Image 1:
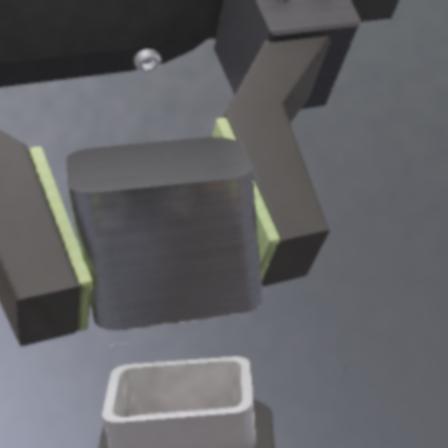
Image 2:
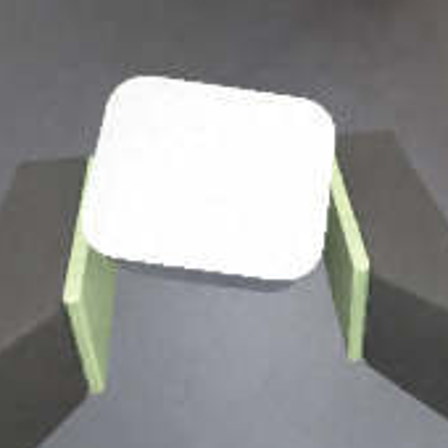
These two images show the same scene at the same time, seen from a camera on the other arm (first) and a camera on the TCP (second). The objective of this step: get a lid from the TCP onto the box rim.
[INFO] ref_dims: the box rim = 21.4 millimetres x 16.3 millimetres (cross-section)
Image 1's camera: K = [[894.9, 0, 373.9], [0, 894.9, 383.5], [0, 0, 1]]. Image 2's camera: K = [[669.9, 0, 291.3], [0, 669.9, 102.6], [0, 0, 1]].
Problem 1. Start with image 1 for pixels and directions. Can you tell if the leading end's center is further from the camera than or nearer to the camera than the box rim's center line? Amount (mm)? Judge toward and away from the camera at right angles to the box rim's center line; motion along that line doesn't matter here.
Further, 9.1 mm
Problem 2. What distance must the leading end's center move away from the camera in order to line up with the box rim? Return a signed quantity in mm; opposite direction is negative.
-9.1
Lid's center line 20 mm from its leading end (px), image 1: (158, 167)
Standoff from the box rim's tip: 11.2 mm
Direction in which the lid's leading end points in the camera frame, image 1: [0.00, 0.85, 0.53]
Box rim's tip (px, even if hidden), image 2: (240, 166)
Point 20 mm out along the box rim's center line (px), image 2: (241, 129)
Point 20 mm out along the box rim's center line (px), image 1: (162, 266)
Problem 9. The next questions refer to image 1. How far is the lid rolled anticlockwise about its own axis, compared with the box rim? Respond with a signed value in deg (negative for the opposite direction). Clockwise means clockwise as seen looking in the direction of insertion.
+9
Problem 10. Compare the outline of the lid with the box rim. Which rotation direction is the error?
Counterclockwise
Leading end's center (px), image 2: (216, 209)
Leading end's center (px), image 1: (176, 294)
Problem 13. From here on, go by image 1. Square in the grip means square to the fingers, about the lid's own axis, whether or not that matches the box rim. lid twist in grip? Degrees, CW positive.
+14°
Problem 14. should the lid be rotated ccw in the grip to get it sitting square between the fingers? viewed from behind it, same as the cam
yes
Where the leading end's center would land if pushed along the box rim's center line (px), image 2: (218, 222)
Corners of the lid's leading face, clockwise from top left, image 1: (90, 278), (245, 258), (268, 311), (95, 335)
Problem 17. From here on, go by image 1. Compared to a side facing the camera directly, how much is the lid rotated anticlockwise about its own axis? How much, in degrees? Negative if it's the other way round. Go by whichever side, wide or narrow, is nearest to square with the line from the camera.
+3
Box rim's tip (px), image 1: (179, 387)
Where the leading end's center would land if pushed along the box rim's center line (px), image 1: (184, 357)
